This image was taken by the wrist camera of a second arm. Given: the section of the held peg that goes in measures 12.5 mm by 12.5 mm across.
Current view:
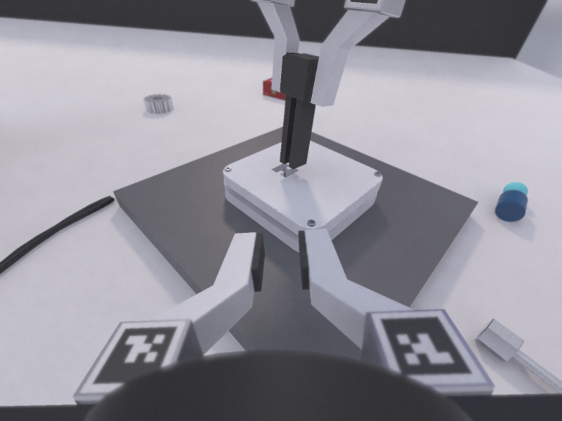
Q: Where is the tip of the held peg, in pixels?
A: (292, 163)
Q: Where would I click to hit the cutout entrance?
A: (285, 169)
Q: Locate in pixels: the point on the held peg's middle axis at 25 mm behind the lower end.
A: (297, 125)
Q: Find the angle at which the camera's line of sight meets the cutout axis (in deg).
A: 58
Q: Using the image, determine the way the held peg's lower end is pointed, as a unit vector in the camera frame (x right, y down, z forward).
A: [-0.08, 0.79, 0.60]
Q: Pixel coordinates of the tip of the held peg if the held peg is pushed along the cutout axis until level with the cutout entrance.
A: (292, 173)
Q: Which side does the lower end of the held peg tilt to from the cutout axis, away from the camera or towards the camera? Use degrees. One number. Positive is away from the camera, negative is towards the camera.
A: -3
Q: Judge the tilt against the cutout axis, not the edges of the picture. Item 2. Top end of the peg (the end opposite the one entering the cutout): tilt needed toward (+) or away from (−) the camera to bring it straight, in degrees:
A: 3°
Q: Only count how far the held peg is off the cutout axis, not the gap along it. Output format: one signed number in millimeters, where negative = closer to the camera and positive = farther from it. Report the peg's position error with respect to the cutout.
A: -3.2
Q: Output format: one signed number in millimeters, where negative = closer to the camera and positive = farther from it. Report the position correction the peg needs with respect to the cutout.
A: 3.2
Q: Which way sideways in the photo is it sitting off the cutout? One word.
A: right
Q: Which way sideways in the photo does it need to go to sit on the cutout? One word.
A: left
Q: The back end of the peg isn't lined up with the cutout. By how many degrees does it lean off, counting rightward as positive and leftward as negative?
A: +2°
